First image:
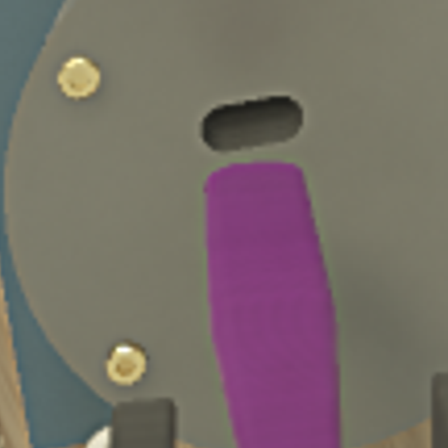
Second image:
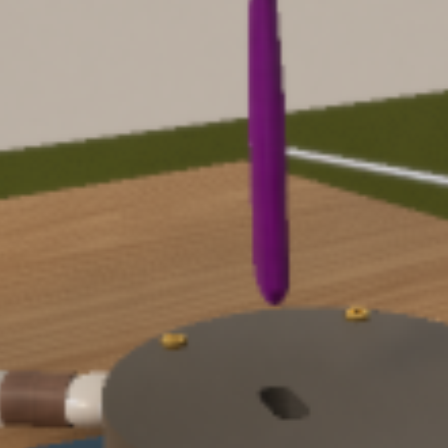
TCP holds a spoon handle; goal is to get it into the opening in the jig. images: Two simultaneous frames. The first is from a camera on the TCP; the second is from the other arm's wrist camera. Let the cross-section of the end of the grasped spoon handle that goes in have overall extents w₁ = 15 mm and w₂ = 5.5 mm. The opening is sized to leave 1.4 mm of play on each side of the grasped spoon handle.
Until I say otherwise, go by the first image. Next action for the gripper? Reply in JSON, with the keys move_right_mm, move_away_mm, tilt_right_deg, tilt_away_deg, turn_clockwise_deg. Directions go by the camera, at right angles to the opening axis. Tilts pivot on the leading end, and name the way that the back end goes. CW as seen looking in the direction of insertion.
{"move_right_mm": 0.2, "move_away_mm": 2.3, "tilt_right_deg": -2, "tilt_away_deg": 0, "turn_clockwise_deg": -7}
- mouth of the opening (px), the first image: (252, 124)
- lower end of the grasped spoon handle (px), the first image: (253, 172)
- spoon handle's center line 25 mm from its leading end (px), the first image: (264, 252)
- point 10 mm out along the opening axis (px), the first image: (253, 147)
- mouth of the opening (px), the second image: (283, 402)
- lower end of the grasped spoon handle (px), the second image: (271, 298)
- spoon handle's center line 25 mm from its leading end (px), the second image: (268, 184)
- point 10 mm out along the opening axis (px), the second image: (283, 361)
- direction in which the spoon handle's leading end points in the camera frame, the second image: [0.05, 0.97, 0.25]
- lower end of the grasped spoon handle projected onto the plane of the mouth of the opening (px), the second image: (273, 404)
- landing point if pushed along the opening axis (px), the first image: (250, 110)
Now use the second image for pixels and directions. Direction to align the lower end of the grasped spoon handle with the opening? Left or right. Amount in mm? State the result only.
2.2 mm right
